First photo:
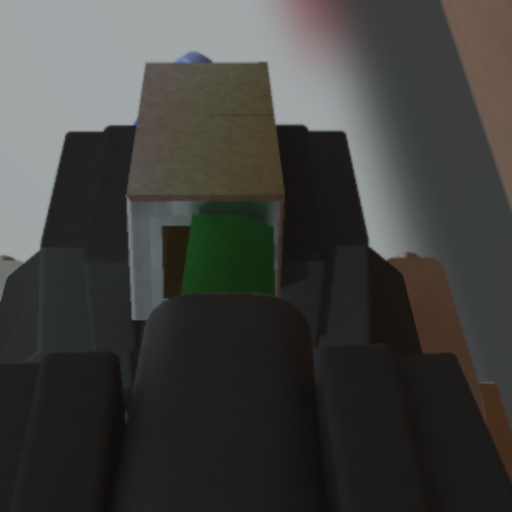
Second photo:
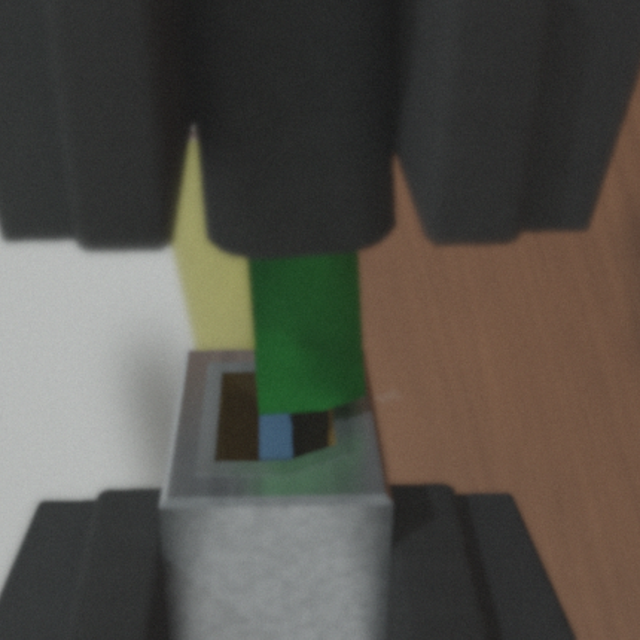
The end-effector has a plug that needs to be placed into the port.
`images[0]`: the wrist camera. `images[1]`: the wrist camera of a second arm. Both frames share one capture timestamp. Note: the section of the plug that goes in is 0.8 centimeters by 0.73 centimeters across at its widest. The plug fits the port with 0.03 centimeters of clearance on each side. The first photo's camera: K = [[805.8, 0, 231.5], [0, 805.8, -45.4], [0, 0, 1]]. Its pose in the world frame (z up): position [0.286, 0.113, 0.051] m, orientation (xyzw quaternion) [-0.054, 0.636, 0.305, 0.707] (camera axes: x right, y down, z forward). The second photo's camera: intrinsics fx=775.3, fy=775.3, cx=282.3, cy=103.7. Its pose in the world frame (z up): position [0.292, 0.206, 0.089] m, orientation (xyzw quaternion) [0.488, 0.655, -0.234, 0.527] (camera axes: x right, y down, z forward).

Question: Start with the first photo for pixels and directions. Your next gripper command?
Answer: Tilt the plug's rear end 3 deg right and 6 deg farther from the camera, pivoting on its tip. Move the plug 3 mm left and 2 mm farther from the camera. Then slide it straight in.

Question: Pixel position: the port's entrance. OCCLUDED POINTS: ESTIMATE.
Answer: x=205, y=262

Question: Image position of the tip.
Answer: x=233, y=251

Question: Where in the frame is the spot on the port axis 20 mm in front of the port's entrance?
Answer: x=204, y=472

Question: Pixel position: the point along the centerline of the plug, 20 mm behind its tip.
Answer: x=223, y=439

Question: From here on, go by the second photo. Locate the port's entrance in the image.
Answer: x=275, y=413

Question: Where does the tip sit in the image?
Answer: x=310, y=379

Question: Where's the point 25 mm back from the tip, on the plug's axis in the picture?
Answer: x=287, y=35

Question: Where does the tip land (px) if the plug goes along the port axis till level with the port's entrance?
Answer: x=309, y=390

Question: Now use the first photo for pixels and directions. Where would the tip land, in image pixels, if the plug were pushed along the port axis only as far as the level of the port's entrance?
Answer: x=232, y=243

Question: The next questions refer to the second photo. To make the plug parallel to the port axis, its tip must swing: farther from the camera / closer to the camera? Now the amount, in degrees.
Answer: farther, 6 deg

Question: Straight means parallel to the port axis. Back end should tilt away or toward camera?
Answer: toward
